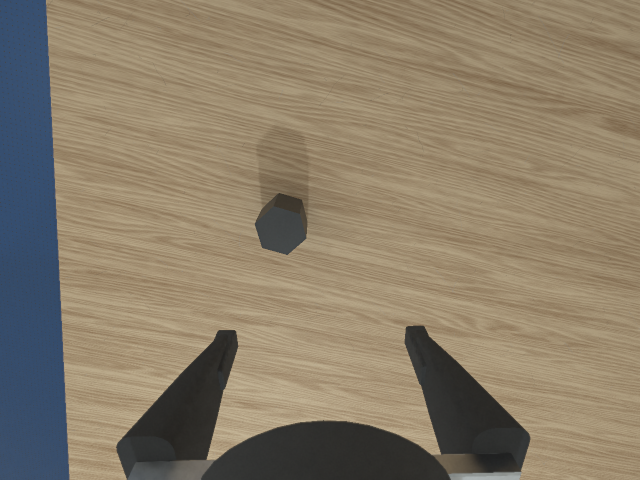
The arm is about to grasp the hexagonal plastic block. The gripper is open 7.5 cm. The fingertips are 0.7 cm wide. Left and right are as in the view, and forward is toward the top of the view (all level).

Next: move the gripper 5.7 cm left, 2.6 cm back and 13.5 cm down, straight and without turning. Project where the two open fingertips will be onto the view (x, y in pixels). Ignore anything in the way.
(206, 260) and (296, 258)

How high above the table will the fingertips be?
1.8 cm

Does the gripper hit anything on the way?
No.
